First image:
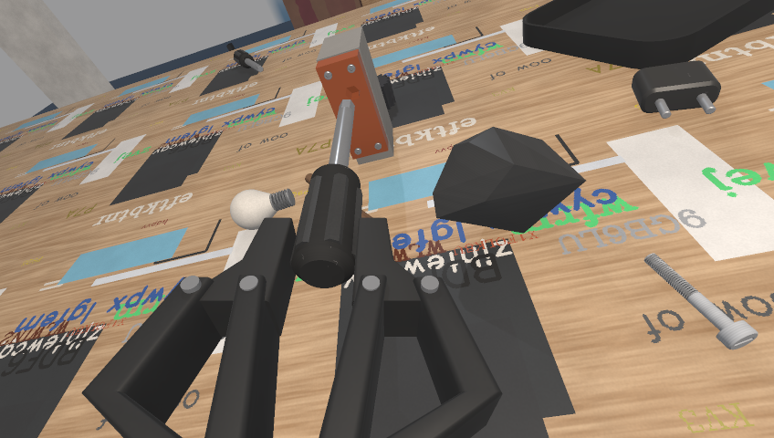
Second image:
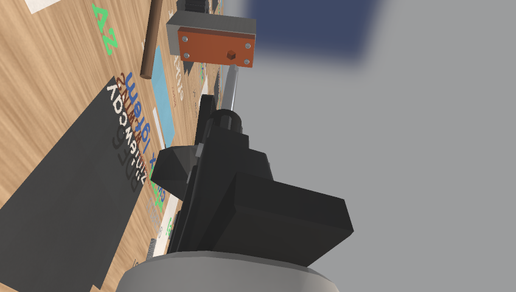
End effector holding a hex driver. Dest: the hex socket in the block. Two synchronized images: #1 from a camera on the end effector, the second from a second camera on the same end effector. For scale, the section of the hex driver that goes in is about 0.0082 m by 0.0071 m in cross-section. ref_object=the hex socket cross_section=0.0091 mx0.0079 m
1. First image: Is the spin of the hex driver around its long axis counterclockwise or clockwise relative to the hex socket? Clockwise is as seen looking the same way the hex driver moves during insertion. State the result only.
Clockwise
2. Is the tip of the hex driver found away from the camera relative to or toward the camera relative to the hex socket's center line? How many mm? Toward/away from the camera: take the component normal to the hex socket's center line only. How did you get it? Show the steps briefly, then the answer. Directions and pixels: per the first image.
The first image: leading end at [347, 105], hex socket at [352, 93]
The second image: leading end at [233, 68], hex socket at [231, 55]
Let g be the gap along the axis, d the offset away from the first image's camera, and s the offset to the right in the first image
s ≈ -2.0 mm
In the first image it looks 6.6 mm out along the axis: 0.41 g + 0.91 d + 0.01 s = 6.6
In the second image it looks 9.2 mm out along the axis: 0.4 g - 0.3 d + 0.87 s = 9.2
Solving: g = 24.5 mm, d = -3.8 mm
So: Toward, 3.8 mm
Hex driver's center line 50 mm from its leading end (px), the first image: [339, 157]
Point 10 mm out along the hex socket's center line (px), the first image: [351, 100]
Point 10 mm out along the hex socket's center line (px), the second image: [230, 60]
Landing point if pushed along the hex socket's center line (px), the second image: [235, 55]
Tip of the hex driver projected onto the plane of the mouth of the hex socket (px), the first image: [350, 86]
